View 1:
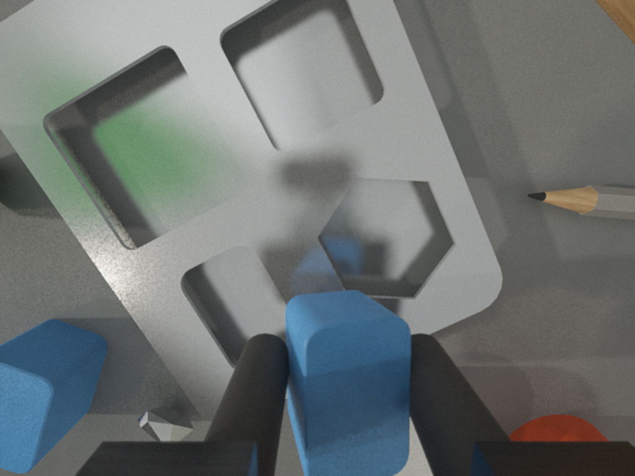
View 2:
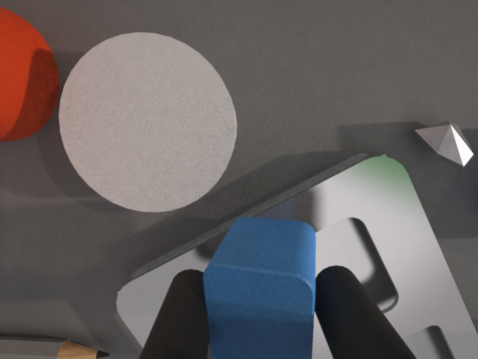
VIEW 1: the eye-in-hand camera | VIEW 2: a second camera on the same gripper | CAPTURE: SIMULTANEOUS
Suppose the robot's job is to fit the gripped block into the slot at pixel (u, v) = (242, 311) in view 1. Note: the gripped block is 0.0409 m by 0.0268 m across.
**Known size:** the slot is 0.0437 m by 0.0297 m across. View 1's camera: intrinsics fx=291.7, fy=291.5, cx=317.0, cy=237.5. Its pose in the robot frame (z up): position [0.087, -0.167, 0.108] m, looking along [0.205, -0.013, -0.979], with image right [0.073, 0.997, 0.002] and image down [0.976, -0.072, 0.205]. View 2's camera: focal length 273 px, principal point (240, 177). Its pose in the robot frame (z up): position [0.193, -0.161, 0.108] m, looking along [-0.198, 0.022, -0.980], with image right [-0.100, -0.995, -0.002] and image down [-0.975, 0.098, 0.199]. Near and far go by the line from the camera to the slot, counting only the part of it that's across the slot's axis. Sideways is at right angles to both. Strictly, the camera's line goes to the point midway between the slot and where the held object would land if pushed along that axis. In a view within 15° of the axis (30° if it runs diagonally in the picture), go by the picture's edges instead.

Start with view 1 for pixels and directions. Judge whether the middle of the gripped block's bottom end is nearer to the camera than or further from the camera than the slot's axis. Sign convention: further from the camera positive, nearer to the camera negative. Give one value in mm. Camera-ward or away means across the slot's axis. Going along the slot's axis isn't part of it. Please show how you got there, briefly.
View 1: leading end at (327, 354), slot at (242, 311)
View 2: leading end at (272, 272), slot at (346, 276)
Let g be the gap along the axis, d the offset away from view 1's camera, and s the offset to the right in view 1
s ≈ 30.8 mm
In view 1 it looks -0.1 mm out along the axis: 0.49 g + 0.84 d - 0.25 s = -0.1
In view 2 it looks -12.4 mm out along the axis: 0.6 g - 0.56 d - 0.58 s = -12.4
Solving: g = 11.4 mm, d = 2.4 mm
Answer: +2.4

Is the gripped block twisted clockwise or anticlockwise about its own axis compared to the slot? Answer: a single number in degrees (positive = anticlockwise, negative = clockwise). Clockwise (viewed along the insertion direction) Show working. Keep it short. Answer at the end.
Across its leading end, its midline runs from (287, 360) to (364, 348)
Matched to the slot, that would run from (292, 377) to (360, 332)
So it's rolled about 27° clockwise
Answer: -27

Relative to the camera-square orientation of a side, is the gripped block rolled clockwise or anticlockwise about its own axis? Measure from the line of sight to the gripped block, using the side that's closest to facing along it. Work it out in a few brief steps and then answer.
Across its leading end, its midline runs from (287, 360) to (364, 348)
Square to the camera, that would run from (293, 379) to (360, 330)
So it's rolled about 30° clockwise
Answer: clockwise

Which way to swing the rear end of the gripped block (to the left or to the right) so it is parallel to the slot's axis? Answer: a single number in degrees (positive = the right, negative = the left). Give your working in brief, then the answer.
Leading end at (327, 354)
20 mm back along its center line: (351, 390)
If it were straight, that would be at (330, 401)
The difference has a component of 17.9 px to the right
At about 3.9 px/mm, that's 17.9 / 3.9 = 4.6 mm
Its rear end leans asin(4.6 / 20) = 13° that way, so its leading end points to the left
Answer: -13

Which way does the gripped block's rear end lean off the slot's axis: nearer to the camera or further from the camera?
nearer

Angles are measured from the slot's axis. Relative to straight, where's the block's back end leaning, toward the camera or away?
It's leaning toward the camera.
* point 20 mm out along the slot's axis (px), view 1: (225, 343)
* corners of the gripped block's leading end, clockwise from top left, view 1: (286, 297), (364, 289), (364, 405), (289, 420)
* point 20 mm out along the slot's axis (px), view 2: (370, 311)
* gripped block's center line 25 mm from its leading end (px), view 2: (258, 334)
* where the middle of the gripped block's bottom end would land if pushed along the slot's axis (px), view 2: (269, 256)
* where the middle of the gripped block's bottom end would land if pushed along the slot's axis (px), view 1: (326, 335)
